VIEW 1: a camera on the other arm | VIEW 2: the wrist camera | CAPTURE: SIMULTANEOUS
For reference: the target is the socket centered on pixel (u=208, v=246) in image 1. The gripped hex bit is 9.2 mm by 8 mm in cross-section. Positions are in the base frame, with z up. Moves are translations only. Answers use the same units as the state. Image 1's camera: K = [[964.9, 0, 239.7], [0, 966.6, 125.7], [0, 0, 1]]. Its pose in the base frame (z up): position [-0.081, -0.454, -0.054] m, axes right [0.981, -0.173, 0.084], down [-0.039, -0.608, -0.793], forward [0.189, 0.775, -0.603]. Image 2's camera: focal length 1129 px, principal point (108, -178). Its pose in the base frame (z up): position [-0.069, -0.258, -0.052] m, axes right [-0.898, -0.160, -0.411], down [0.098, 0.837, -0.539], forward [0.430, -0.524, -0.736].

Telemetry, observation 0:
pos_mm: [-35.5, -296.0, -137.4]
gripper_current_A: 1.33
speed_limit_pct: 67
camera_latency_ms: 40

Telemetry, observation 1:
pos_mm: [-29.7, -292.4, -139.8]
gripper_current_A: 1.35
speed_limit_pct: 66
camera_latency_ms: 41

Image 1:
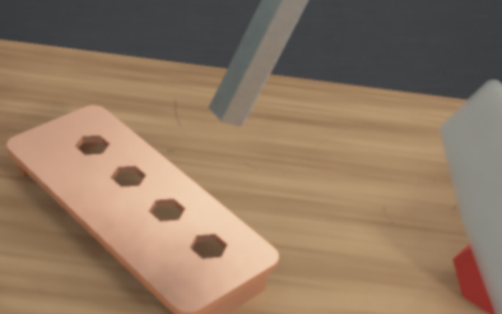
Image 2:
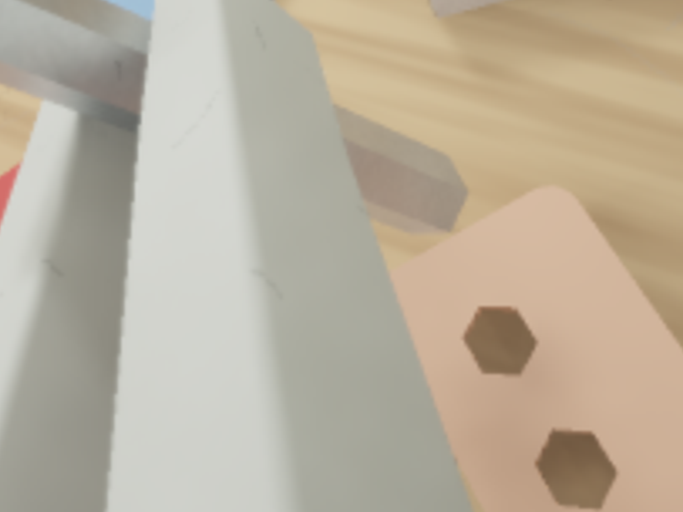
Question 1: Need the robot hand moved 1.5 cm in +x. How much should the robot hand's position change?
[15.0, 0.0, 0.0]

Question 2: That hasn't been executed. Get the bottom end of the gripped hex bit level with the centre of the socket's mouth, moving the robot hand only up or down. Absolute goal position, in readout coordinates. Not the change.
[-29.7, -292.4, -184.2]

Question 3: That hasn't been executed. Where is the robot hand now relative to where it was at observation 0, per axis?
[5.8, 3.6, -2.4]

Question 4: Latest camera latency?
41 ms
